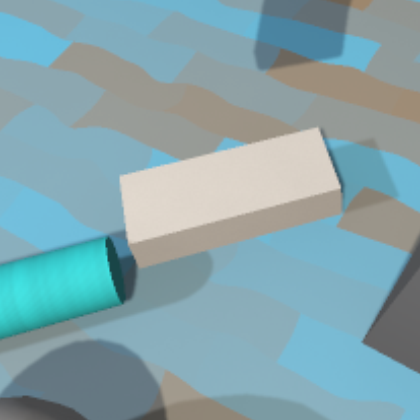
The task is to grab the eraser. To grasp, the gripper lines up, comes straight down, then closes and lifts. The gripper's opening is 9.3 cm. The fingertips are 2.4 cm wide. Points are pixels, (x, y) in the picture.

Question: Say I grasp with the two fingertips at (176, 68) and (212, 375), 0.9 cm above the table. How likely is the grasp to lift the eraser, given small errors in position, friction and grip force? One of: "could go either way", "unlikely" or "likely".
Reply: could go either way
